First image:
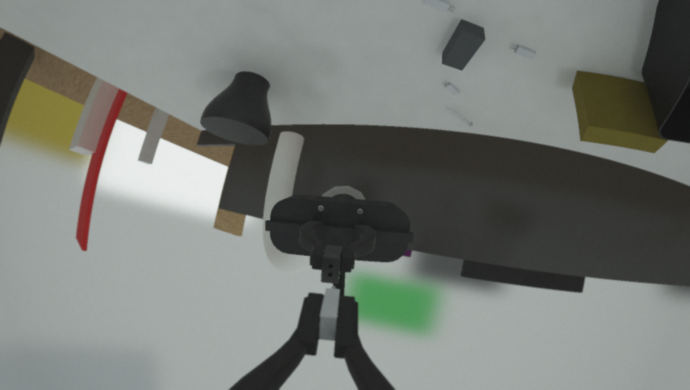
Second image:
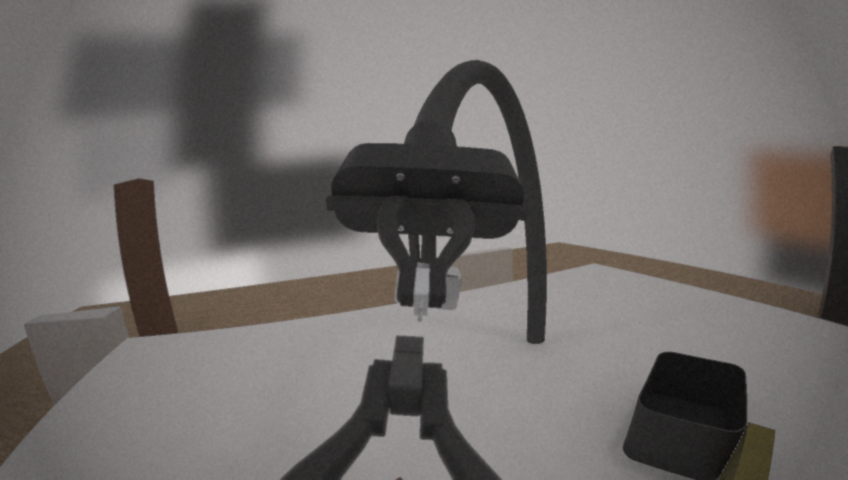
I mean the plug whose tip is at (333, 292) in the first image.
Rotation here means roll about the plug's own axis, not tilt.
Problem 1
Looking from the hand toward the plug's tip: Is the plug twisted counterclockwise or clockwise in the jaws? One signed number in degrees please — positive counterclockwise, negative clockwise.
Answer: 0
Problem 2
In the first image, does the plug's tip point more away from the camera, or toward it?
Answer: Away
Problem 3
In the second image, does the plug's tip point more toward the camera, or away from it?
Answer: Toward
